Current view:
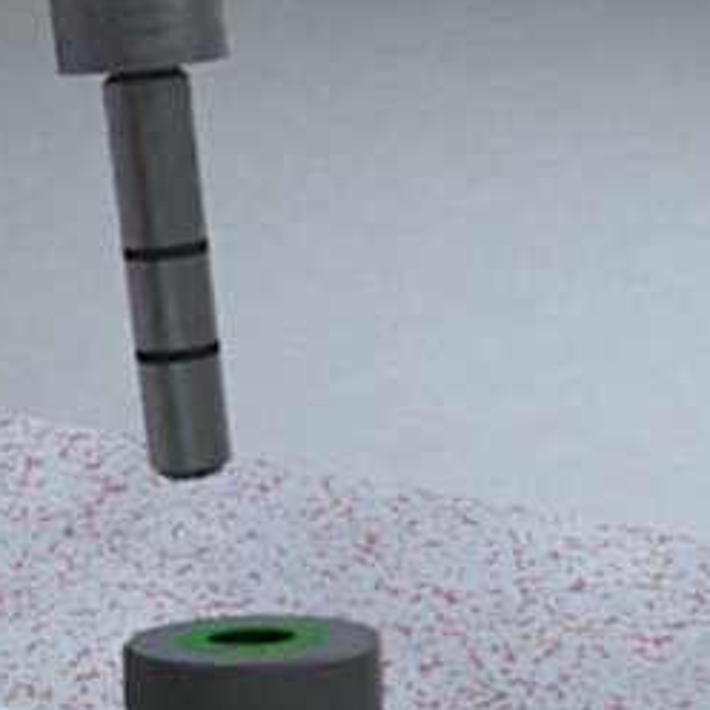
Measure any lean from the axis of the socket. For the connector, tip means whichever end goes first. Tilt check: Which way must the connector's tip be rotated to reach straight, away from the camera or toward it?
The tip must be rotated 7.4° toward the camera.
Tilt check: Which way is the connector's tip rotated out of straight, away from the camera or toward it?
The tip is rotated 7.4° away from the camera.
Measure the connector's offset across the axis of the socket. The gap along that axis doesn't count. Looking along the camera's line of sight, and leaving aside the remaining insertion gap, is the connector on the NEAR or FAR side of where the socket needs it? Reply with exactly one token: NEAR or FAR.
NEAR
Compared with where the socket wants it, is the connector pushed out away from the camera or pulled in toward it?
Pulled in
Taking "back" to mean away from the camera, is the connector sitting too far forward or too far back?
too far forward
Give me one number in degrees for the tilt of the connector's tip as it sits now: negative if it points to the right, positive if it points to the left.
-4.4°
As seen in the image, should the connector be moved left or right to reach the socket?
Right
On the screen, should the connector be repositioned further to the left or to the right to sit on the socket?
It should be repositioned further to the right.
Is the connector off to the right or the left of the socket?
It's off to the left.
